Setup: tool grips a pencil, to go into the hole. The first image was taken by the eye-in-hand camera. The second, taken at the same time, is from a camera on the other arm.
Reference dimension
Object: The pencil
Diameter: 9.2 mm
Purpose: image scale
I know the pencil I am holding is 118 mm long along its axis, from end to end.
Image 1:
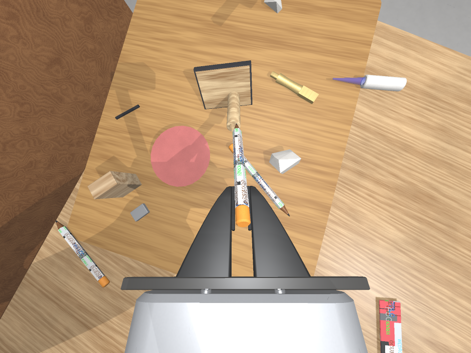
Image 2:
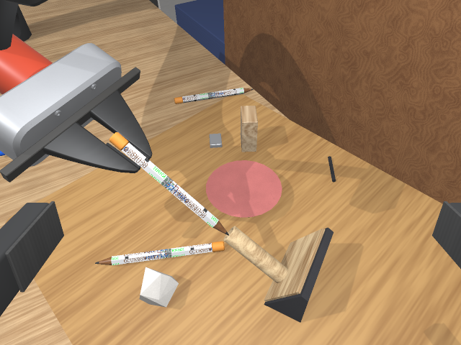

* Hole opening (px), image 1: (233, 126)
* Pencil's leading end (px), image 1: (236, 123)
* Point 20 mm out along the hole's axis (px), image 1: (233, 139)
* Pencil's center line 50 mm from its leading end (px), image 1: (238, 153)
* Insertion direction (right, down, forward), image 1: [0.00, -0.82, 0.57]
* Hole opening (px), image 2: (229, 233)
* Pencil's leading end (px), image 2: (228, 235)
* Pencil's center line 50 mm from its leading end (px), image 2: (182, 195)
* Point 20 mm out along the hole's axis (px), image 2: (210, 218)
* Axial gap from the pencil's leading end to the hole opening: 0.2 mm
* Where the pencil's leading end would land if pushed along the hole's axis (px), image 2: (229, 235)
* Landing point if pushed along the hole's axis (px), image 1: (236, 123)
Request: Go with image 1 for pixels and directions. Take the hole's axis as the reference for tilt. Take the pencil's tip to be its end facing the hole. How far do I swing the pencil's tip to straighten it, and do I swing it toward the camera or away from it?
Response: 9°, toward the camera
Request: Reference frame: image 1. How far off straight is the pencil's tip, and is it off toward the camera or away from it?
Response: 9°, away from the camera
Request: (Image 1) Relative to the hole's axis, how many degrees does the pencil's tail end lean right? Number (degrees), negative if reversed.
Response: 2
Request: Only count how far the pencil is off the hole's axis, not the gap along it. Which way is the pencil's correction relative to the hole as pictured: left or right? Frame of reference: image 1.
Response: Left
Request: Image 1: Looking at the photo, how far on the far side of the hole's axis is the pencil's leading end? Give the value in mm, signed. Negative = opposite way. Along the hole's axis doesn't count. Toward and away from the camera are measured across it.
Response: -3.9
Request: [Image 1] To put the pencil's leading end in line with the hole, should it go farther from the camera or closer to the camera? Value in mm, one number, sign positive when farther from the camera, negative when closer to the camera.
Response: 3.9
